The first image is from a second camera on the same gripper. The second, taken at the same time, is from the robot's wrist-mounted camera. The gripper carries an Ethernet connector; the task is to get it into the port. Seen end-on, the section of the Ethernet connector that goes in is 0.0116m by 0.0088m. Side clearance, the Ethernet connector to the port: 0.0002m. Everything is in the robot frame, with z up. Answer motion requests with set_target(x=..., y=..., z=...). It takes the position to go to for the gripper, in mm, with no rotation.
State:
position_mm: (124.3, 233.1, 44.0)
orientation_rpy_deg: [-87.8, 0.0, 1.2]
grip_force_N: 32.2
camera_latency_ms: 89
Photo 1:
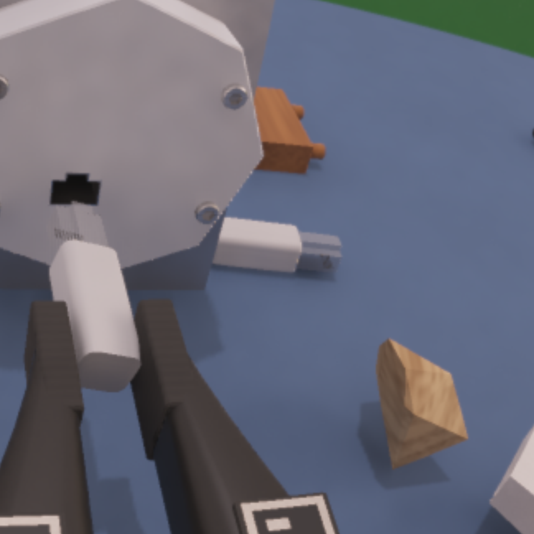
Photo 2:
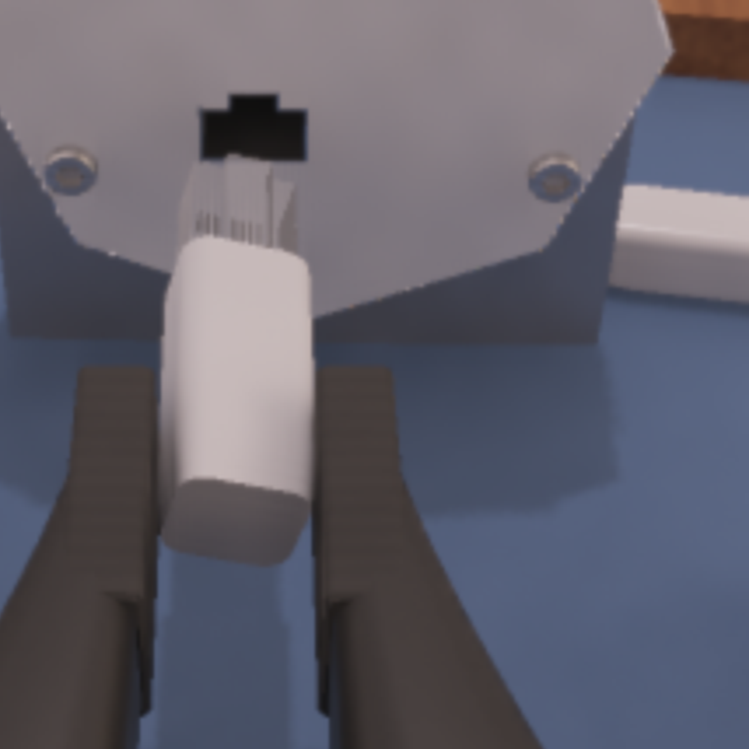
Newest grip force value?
32.2 N
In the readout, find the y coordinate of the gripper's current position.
233.1 mm
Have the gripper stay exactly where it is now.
set_target(x=124.3, y=233.1, z=44.0)
